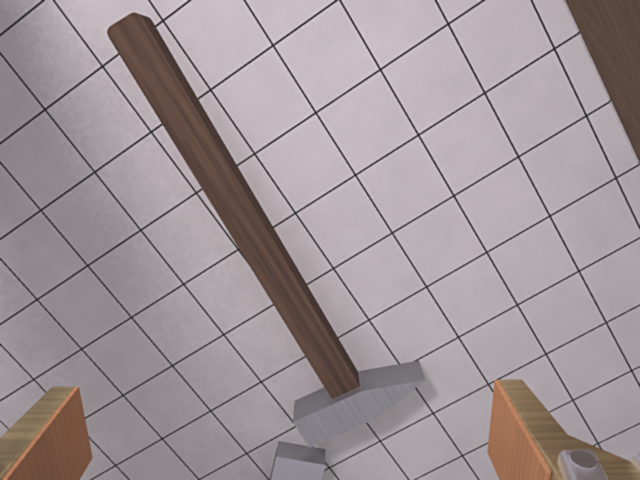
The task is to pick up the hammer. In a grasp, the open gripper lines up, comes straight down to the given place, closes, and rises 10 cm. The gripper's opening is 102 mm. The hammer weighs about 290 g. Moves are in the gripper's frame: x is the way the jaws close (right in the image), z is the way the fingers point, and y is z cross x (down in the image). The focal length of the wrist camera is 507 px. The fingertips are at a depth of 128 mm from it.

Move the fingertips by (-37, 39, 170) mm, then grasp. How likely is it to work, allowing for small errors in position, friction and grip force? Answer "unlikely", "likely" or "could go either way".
likely

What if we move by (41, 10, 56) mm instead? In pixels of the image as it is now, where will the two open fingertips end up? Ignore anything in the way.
(271, 342) and (552, 338)

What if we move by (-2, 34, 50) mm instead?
(157, 411) and (434, 407)
